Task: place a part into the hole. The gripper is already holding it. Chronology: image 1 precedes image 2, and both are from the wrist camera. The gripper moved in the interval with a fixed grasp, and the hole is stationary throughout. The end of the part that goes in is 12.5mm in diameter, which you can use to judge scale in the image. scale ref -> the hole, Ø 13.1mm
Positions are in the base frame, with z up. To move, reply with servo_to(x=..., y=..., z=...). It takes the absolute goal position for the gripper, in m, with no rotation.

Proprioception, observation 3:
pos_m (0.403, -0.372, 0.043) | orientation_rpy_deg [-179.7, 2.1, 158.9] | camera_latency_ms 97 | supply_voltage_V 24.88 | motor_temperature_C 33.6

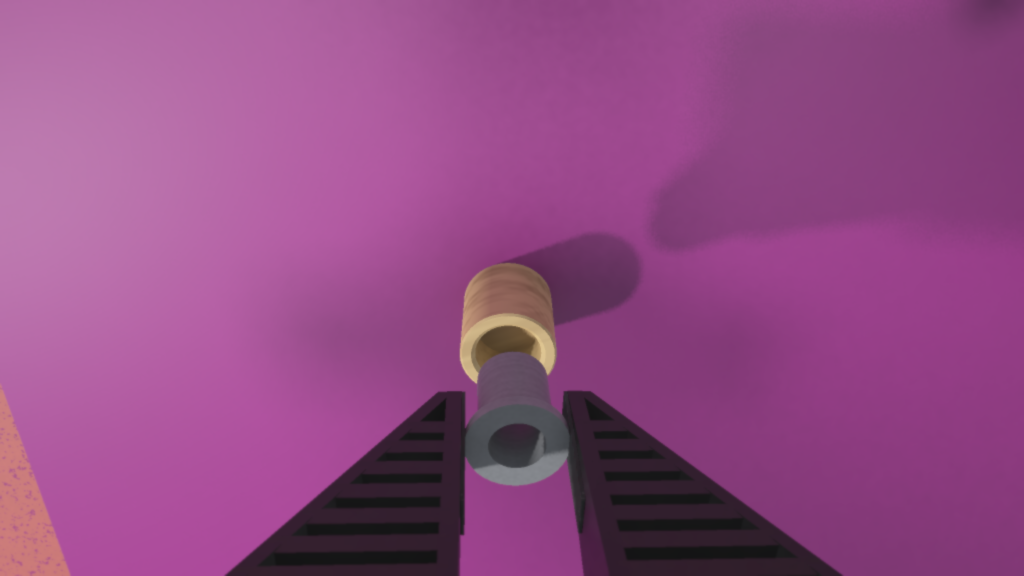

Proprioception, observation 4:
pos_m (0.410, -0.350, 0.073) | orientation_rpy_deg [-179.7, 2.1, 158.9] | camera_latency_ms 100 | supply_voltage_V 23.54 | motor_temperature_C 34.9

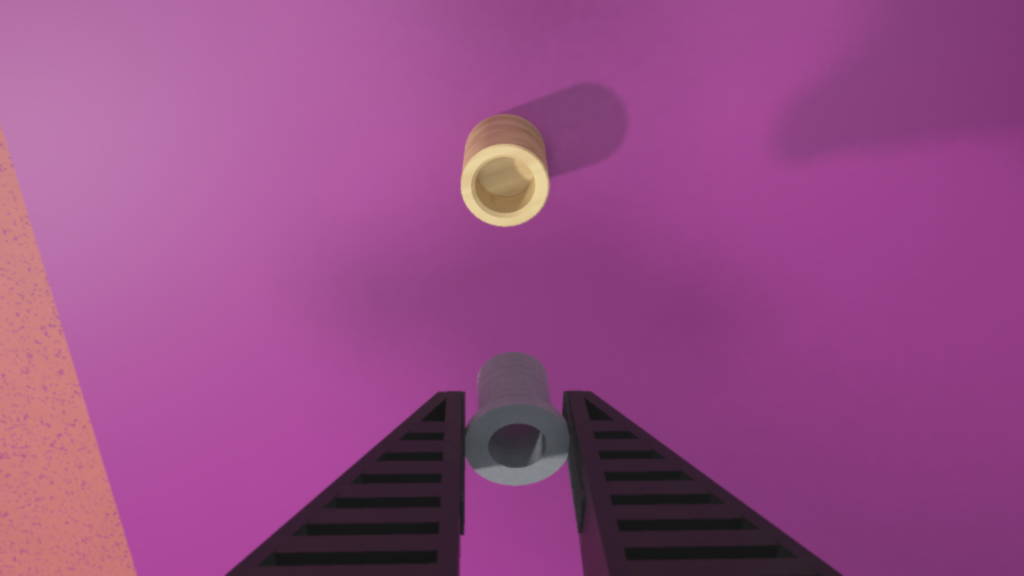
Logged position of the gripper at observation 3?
(0.403, -0.372, 0.043)
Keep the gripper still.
servo_to(x=0.410, y=-0.350, z=0.073)
